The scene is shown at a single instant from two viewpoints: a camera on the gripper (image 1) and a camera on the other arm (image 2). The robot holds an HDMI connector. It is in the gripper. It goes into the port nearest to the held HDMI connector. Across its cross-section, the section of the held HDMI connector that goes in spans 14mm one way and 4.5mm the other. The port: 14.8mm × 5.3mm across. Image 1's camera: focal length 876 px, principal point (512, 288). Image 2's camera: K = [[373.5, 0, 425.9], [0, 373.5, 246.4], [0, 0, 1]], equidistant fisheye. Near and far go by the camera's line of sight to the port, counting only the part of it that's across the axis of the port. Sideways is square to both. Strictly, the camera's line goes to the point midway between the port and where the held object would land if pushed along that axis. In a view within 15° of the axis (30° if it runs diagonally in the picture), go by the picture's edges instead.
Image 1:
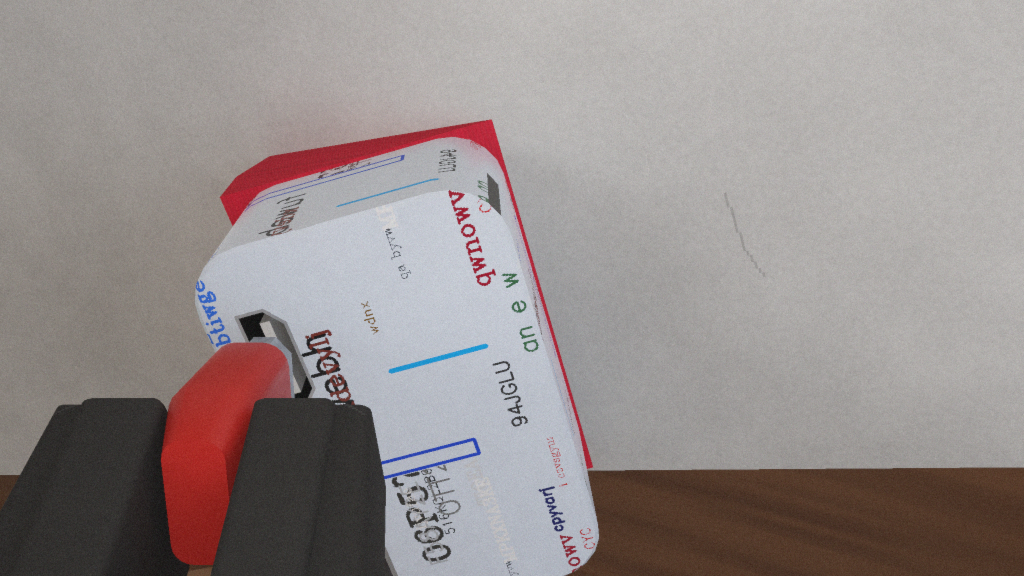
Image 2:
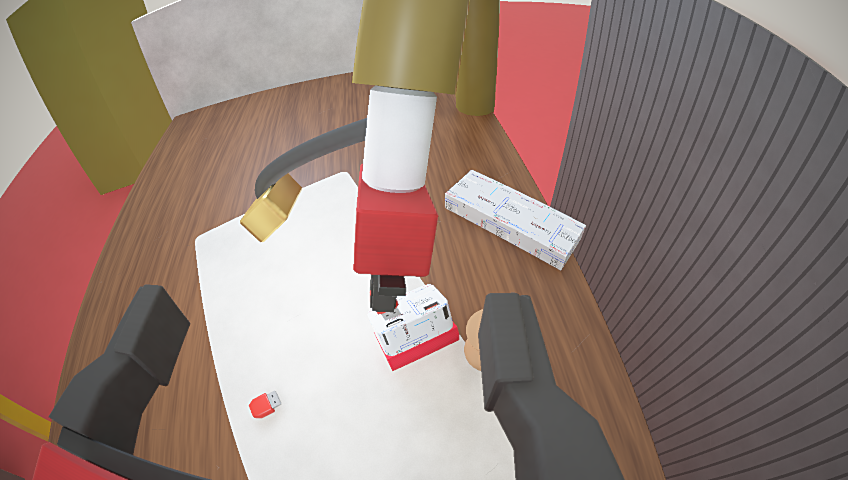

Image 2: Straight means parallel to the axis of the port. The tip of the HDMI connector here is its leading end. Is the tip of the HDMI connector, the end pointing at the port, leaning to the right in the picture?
Yes
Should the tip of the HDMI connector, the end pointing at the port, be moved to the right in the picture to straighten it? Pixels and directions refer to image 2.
No
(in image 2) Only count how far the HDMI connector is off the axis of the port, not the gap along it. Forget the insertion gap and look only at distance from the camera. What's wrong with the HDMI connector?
Too far from the camera.
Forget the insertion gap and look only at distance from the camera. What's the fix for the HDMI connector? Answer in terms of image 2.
Move it toward the camera.
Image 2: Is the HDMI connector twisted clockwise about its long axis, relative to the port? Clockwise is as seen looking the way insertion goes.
Yes
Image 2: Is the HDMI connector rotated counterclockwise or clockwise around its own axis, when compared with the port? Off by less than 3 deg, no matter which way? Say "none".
Clockwise
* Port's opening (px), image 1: (279, 361)
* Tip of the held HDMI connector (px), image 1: (276, 389)
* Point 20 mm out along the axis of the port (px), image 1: (243, 450)
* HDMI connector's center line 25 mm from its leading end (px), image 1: (210, 485)
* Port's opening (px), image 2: (394, 322)
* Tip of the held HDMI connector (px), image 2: (392, 316)
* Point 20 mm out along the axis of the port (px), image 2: (387, 303)
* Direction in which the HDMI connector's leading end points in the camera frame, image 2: [0.38, 0.79, 0.48]
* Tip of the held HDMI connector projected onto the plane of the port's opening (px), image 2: (395, 321)
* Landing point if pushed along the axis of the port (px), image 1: (285, 365)
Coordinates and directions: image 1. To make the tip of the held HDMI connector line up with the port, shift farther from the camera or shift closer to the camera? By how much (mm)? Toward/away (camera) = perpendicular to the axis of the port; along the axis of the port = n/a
Closer, 0.3 mm
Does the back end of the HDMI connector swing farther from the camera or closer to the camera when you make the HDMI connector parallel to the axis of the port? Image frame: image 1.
Farther
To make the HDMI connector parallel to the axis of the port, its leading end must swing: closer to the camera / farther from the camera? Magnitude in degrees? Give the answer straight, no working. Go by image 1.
Closer, 7 deg
